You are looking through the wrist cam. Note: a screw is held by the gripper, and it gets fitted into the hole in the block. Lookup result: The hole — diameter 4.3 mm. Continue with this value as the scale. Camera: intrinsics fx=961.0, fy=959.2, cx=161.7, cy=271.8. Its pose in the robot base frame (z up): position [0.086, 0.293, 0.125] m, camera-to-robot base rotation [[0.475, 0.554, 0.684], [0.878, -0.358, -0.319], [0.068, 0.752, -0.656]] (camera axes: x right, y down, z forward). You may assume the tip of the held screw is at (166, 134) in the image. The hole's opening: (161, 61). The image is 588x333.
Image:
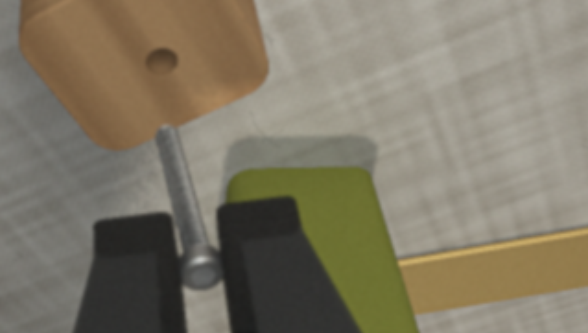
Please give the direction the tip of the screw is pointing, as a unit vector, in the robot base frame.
[0.07, -0.12, -0.99]
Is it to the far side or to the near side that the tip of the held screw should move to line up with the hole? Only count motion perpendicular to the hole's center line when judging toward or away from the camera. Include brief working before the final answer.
Tip at (166, 134), hole at (161, 61)
Gap along the axis ≈ 13.0 mm
Pushed straight in, it lands at (159, 69)
Its miss has a component of 7.5 px to the far side
Scale that way ≈ 6.26 px/mm
Offset = 7.5 / 6.26 = 1.2 mm
So: Near side
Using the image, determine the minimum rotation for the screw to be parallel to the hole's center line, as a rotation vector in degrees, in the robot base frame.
[7, 4, 0]
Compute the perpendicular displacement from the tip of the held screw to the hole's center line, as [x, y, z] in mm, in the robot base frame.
[-0.9, 0.9, 0.0]
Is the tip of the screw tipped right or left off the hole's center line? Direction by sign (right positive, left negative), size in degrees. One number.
-5
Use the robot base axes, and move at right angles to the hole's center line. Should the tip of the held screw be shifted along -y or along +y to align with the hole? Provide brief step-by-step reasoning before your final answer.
Move right ≈ 0.4 mm, along [0.40, 0.92, 0.00]
Move to the far side ≈ -1.2 mm, along [0.92, -0.40, 0.00]
y: 0.4 × 0.92 + -1.2 × -0.4 = 0.8 mm
So: +y
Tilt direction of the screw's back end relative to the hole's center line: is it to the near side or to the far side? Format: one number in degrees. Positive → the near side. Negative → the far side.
+6
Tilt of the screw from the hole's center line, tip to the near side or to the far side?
Far side
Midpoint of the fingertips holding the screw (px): (197, 242)
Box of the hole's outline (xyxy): [145, 47, 178, 74]
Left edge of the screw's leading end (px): (154, 136)
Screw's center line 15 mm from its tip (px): (186, 209)
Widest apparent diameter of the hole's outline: 33 px
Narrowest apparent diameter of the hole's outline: 27 px
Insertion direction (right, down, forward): [-0.07, -0.75, 0.66]
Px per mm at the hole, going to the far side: 6.3
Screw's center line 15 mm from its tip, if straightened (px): (176, 222)
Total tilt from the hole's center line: 8 degrees
